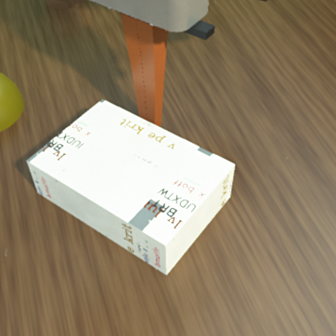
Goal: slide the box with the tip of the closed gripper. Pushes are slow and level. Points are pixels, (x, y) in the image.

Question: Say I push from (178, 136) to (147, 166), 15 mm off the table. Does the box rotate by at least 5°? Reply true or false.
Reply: false
